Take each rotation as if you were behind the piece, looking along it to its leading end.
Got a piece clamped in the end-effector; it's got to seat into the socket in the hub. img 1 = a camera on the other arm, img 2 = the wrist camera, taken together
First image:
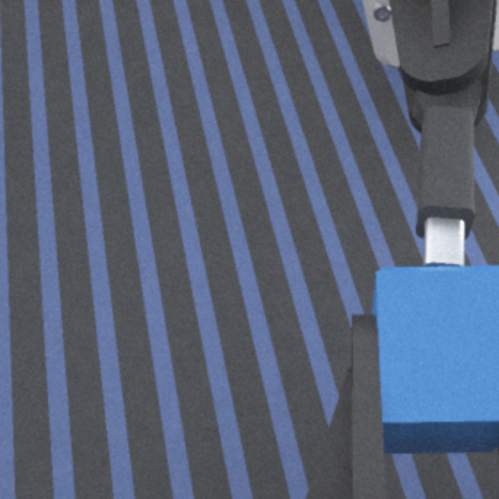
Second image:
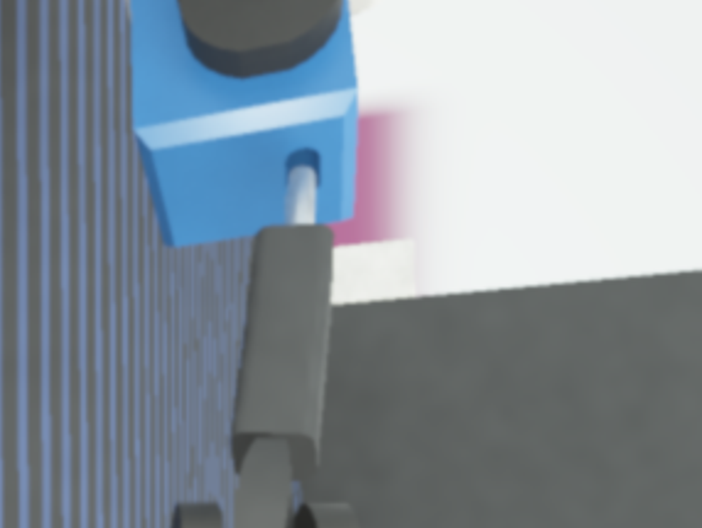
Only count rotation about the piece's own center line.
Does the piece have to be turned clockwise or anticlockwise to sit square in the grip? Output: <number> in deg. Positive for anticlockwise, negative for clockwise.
-13.2
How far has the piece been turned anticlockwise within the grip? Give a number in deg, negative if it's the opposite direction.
13.2
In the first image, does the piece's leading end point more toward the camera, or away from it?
Toward
